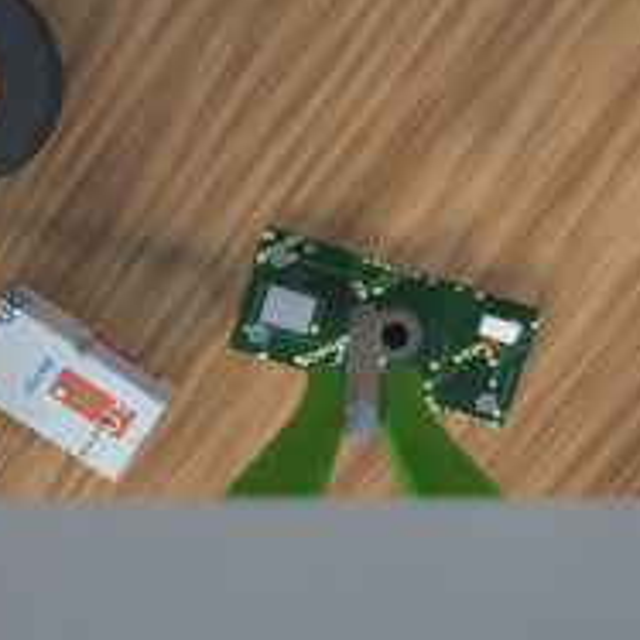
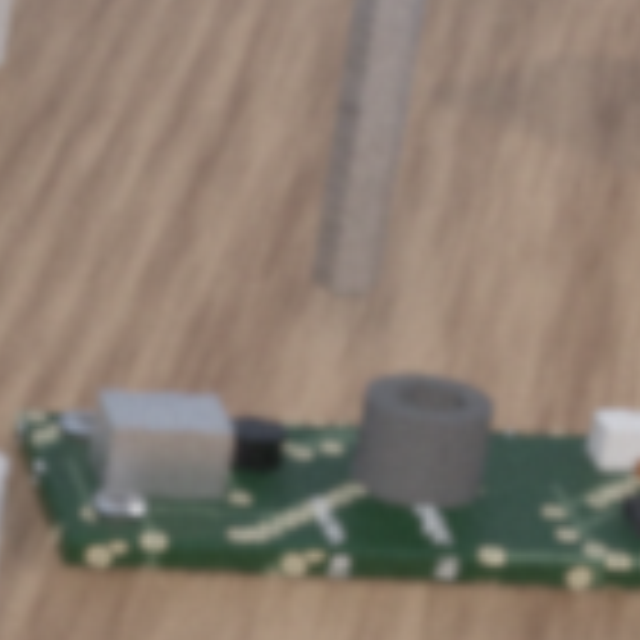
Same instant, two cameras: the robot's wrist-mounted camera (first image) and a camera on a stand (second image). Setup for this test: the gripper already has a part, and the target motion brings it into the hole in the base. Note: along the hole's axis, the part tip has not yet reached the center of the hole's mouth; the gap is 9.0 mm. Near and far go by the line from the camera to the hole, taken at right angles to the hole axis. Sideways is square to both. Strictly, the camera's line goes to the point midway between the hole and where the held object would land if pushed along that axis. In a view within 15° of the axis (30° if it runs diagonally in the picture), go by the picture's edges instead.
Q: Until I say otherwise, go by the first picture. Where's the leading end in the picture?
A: (365, 315)

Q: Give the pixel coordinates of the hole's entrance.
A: (395, 336)

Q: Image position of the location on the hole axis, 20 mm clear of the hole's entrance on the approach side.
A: (397, 356)

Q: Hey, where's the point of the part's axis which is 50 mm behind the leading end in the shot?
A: (363, 372)

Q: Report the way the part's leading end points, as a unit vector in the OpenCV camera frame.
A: [0.01, -0.24, 0.97]

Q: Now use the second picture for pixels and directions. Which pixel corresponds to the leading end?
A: (344, 285)

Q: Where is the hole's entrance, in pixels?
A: (429, 397)

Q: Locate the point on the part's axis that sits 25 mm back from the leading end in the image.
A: (385, 24)

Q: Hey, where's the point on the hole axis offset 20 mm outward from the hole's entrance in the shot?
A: (466, 192)

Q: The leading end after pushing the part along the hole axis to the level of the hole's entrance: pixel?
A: (329, 376)

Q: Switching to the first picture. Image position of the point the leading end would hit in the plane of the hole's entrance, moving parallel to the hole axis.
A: (365, 307)

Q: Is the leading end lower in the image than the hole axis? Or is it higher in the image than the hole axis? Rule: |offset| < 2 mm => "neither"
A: higher

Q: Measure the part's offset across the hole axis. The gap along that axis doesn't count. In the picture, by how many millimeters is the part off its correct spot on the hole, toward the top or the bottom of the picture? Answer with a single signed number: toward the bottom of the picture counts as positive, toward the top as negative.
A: -6.3 mm

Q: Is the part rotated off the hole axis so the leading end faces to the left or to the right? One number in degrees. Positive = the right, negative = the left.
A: 0

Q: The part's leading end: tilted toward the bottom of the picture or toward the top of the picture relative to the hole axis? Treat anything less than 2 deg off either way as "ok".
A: ok

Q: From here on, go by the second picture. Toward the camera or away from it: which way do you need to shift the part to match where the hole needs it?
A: Toward
